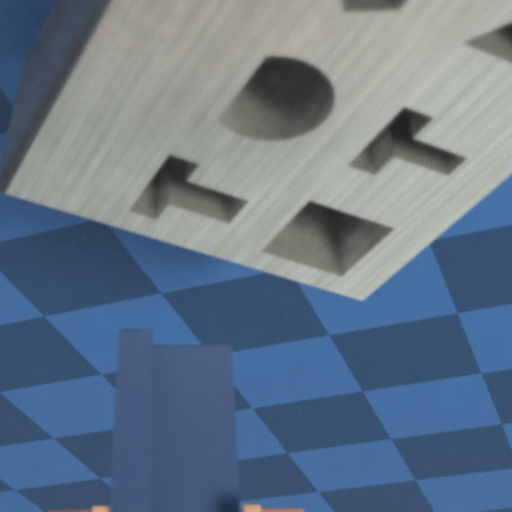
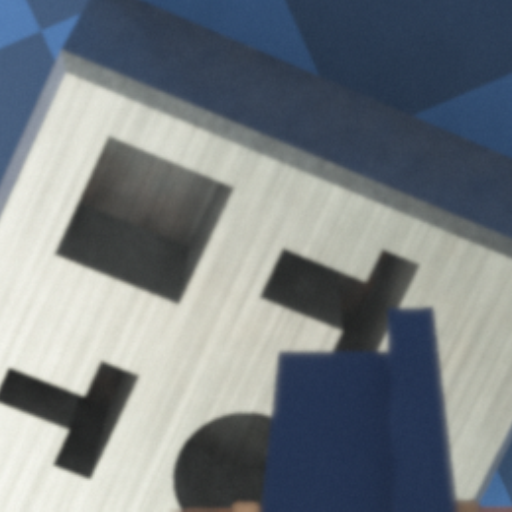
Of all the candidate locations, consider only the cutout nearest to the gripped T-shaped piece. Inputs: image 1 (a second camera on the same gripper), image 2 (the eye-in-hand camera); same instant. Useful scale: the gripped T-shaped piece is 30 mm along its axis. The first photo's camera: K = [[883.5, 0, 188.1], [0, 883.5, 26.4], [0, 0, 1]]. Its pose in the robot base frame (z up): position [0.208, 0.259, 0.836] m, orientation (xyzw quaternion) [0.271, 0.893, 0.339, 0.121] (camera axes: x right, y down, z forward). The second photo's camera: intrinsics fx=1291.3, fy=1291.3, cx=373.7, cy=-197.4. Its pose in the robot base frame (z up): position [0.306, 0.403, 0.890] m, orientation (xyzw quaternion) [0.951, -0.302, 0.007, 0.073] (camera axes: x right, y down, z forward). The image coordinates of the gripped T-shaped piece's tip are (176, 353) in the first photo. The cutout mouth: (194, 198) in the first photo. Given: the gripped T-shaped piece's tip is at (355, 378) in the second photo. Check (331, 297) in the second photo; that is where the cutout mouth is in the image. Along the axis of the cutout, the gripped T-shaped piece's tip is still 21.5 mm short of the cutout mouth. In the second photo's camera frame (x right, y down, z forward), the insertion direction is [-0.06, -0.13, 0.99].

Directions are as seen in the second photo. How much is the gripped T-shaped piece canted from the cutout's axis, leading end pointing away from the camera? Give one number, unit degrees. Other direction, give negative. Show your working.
If it were straight, the gripped T-shaped piece would be seen about 32° from end-on
It's seen about 31° from end-on
Its back end leans 32 - 31 = 1° closer to the camera, so its leading end points farther from the camera
Final answer: 1

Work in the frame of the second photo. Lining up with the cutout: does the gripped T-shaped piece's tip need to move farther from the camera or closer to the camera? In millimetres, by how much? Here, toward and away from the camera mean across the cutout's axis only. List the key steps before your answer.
The second photo: leading end at (355, 378), cutout at (331, 297)
The first photo: leading end at (176, 353), cutout at (194, 198)
Let g be the gap along the axis, d the offset away from the second photo's camera, and s the offset to the right in the second photo
s ≈ 1.9 mm
In the second photo it looks 7.0 mm out along the axis: 0.48 g + 0.88 d - 0.01 s = 7.0
In the first photo it looks 19.5 mm out along the axis: 0.8 g - 0.6 d + 0.04 s = 19.5
Solving: g = 21.5 mm, d = -3.7 mm
Final answer: 3.7 mm farther

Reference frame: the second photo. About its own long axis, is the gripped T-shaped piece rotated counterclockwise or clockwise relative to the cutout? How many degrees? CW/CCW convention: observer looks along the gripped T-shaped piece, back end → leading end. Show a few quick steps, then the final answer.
Across its leading end, its midline runs from (284, 378) to (427, 377)
Matched to the cutout, that would run from (290, 350) to (420, 405)
So it's rolled about 25° counterclockwise
Final answer: 25° counterclockwise

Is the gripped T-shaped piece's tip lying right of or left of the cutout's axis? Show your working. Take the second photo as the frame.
Leading end at (355, 378), cutout at (331, 297)
Gap along the axis ≈ 21.5 mm
Pushed straight in, it lands at (347, 263)
Its miss has a component of 17.4 px right
Scale that way ≈ 9.32 px/mm
Offset = 17.4 / 9.32 = 1.9 mm
Final answer: Right
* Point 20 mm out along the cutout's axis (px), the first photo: (189, 328)
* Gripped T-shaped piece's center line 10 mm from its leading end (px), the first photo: (176, 434)
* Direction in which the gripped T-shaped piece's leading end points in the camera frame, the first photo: [-0.01, -0.68, 0.73]
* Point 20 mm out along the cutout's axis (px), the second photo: (337, 408)
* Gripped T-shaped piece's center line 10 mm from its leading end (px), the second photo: (355, 445)
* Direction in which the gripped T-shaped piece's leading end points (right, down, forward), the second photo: [-0.01, -0.12, 0.99]
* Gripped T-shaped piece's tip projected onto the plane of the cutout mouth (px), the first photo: (182, 214)
